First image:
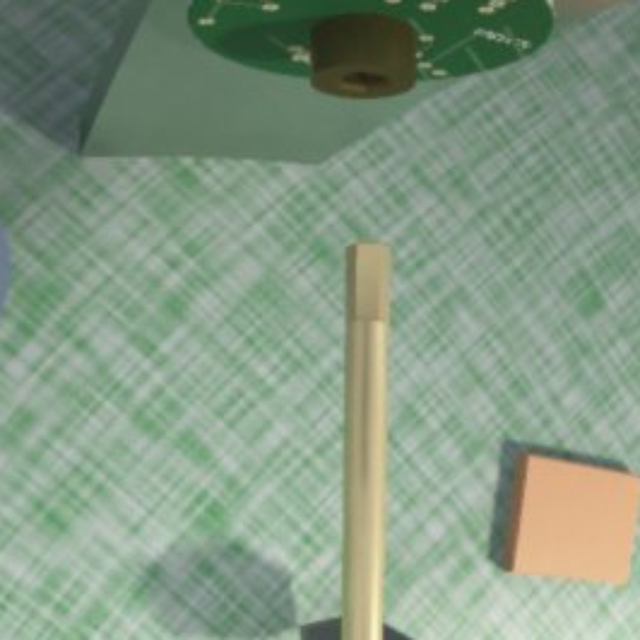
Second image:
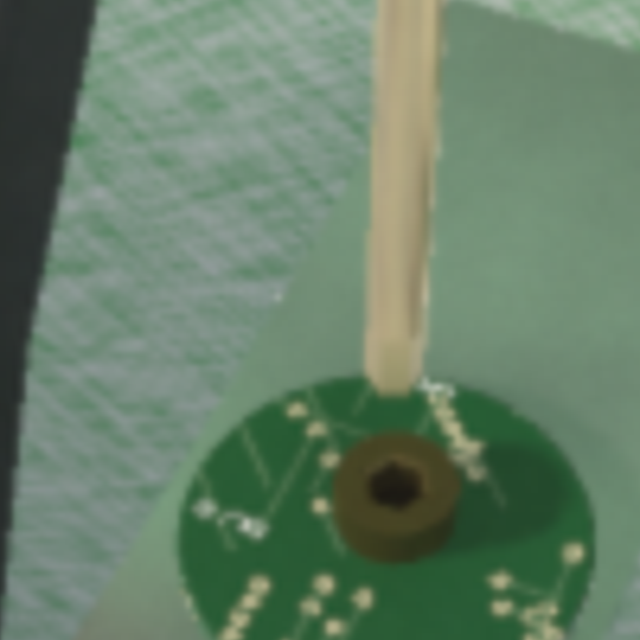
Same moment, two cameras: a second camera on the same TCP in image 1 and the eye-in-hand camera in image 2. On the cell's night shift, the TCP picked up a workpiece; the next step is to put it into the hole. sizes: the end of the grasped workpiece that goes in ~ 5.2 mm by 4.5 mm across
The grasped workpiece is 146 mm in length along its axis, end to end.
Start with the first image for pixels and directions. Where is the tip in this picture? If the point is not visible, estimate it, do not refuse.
(368,244)
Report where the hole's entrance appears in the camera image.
(362,82)
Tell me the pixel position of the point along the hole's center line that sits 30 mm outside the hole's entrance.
(361,309)
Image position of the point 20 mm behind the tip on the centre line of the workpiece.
(365,404)
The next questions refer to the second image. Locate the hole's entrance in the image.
(396,482)
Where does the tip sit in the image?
(393,374)
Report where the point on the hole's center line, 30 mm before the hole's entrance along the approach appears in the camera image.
(403,331)
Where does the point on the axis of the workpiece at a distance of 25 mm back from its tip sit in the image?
(400,228)
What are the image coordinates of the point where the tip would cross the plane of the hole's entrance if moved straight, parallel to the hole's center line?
(389,480)
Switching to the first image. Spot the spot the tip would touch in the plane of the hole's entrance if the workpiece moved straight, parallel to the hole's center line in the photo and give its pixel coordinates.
(368,83)
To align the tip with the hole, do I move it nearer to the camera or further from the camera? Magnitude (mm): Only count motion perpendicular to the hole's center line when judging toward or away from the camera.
0.3 mm nearer
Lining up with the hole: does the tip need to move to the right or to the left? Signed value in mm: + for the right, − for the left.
-0.7
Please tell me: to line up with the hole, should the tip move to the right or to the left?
left
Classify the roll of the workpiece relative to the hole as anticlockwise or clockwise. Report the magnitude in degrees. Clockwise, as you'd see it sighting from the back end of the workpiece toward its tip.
24.0° anticlockwise
